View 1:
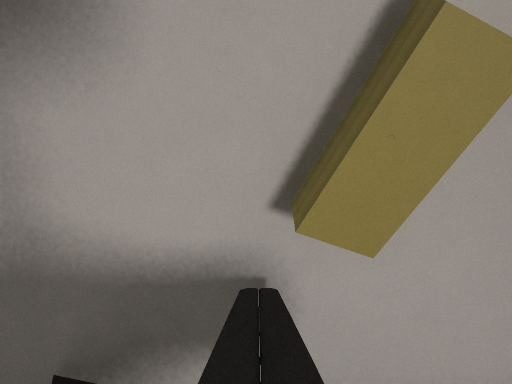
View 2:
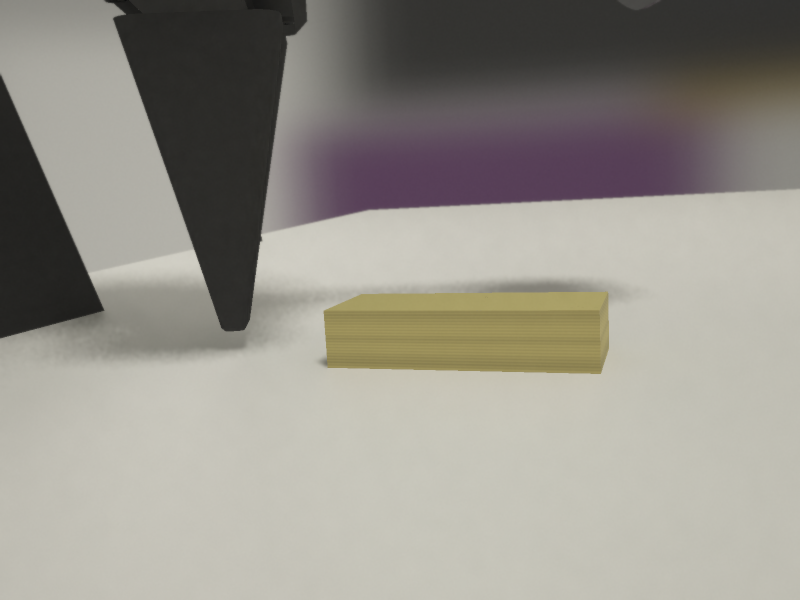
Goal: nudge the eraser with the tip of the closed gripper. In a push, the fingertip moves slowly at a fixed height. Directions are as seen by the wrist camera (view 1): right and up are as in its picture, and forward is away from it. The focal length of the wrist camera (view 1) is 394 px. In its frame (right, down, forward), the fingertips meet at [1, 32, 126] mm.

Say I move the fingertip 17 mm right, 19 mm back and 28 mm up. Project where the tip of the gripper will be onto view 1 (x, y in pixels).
[323, 208]

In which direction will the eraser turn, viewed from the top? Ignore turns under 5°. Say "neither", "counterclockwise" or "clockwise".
neither
